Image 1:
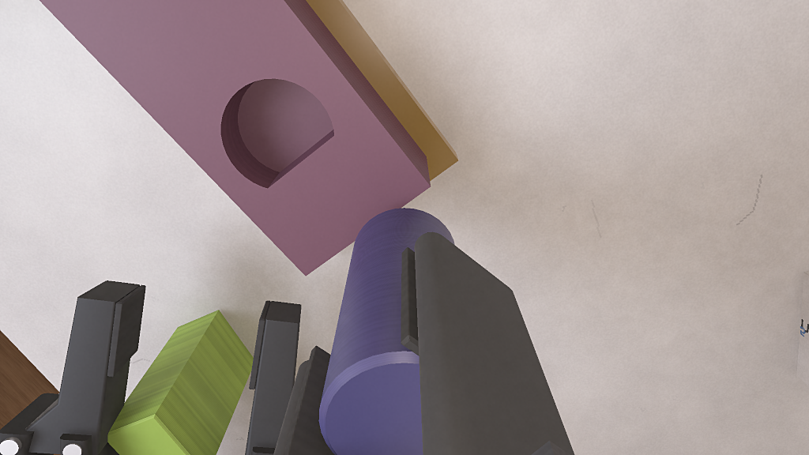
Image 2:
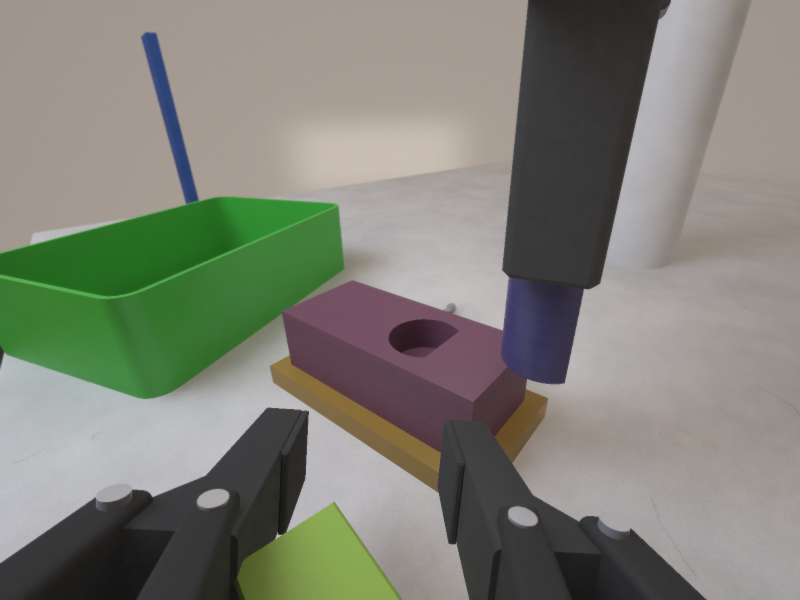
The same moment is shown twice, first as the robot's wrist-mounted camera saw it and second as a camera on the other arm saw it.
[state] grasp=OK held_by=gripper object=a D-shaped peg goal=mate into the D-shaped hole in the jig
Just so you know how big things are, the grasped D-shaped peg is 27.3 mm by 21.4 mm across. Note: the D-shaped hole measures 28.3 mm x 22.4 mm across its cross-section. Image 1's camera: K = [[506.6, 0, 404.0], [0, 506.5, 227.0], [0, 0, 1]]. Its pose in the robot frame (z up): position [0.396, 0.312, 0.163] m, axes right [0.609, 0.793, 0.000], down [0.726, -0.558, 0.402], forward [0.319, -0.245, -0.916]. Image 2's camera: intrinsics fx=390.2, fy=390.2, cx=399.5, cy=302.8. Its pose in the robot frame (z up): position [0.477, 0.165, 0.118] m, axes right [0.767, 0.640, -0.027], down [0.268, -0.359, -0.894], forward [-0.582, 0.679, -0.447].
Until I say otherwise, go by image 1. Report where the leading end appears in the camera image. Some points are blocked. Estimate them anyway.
[404, 253]
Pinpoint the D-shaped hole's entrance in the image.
[277, 137]
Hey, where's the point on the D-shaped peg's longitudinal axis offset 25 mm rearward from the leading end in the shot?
[404, 304]
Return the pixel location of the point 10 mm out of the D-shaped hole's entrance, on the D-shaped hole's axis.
[268, 147]
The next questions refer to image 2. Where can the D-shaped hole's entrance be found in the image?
[424, 336]
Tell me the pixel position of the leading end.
[543, 360]
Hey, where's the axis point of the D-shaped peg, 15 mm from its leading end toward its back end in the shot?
[549, 320]
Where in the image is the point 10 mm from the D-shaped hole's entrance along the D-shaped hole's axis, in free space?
[424, 314]
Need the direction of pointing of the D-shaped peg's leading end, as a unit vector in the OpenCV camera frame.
[0.03, 0.89, 0.45]
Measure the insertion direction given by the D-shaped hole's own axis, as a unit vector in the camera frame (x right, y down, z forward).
[0.03, 0.89, 0.45]
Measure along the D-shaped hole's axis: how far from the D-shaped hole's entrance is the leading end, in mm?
4.0 mm
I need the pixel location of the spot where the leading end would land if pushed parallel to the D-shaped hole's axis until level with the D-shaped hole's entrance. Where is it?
[541, 370]
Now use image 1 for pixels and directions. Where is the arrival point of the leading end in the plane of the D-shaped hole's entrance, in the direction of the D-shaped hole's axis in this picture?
[404, 247]
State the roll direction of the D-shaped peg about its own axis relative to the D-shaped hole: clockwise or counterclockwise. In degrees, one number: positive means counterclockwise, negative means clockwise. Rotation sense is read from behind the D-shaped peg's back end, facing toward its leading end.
+13
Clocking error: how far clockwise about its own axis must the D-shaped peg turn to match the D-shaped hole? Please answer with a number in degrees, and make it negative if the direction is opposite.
+13
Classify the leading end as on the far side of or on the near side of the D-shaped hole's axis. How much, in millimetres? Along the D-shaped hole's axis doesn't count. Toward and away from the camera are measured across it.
18.5 mm to the far side
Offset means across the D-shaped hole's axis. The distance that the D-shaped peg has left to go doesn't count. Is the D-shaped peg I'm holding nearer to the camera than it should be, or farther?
It's farther than it should be.
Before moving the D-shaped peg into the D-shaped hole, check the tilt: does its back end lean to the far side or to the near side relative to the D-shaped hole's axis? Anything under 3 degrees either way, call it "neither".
neither
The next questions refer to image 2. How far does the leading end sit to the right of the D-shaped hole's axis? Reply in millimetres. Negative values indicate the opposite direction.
+41.5
